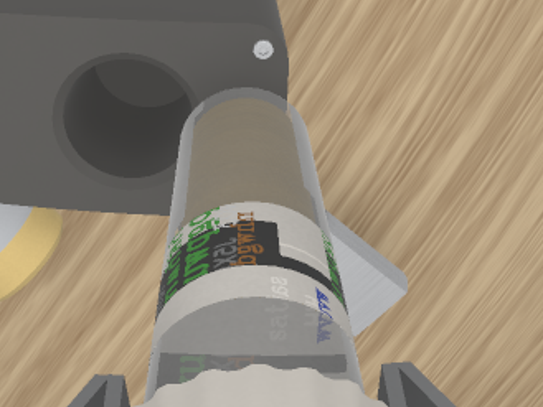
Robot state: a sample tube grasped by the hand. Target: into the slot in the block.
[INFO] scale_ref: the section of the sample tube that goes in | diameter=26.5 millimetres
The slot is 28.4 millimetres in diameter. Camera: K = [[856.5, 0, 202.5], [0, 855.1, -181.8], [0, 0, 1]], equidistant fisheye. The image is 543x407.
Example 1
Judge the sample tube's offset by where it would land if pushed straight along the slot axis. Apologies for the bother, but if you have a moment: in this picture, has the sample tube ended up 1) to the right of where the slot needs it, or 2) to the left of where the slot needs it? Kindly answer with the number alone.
1
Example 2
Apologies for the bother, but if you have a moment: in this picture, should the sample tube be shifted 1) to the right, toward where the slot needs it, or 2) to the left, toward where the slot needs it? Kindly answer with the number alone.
2
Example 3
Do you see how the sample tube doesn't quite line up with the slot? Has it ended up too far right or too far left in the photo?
It's ended up too far right.
